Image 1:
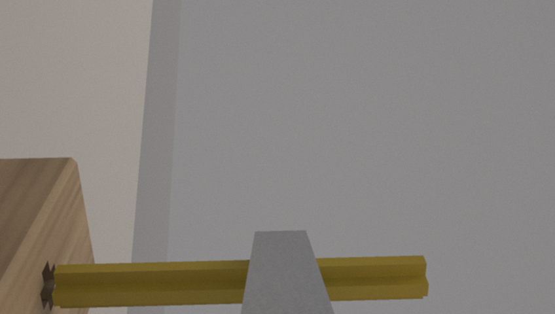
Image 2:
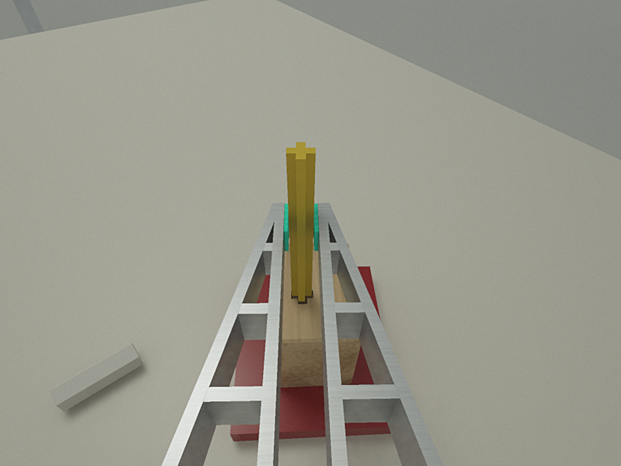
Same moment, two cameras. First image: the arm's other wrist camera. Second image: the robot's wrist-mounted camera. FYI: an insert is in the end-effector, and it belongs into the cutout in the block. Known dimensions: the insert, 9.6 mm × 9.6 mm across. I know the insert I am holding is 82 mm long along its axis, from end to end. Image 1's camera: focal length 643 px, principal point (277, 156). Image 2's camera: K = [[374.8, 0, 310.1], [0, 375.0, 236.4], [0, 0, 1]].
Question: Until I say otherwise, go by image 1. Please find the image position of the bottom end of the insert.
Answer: (59, 286)
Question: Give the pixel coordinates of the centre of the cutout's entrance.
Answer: (49, 286)
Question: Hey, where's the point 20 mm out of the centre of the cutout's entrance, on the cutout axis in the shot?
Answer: (138, 283)
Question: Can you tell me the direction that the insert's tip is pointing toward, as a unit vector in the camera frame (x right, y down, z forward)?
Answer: [-1.00, 0.02, -0.02]
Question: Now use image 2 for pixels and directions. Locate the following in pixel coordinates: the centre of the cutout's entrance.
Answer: (302, 294)
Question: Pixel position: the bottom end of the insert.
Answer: (301, 292)
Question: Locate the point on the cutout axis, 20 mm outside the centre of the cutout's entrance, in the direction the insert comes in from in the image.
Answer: (302, 269)
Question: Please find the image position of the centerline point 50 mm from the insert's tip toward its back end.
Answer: (301, 219)
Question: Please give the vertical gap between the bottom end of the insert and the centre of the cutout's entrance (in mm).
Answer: 2.4 mm
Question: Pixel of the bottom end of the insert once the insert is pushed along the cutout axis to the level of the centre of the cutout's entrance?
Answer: (301, 295)
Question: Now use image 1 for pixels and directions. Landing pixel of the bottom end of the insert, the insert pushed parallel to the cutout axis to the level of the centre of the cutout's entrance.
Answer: (48, 287)
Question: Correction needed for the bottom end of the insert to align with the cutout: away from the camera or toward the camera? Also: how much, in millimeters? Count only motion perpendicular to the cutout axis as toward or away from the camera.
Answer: away, 0.7 mm
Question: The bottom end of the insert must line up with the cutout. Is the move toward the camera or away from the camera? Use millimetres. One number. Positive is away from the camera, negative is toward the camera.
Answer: 0.7
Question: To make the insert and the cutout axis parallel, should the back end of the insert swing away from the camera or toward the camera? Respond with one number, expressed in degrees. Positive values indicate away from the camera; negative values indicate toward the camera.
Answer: 0.0
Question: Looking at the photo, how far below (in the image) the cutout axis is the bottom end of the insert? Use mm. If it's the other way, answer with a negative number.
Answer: 0.2
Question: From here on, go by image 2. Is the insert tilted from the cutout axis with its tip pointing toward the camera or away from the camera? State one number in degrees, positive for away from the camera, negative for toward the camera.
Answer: 0.0
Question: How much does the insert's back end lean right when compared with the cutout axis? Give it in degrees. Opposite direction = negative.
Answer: 0.0
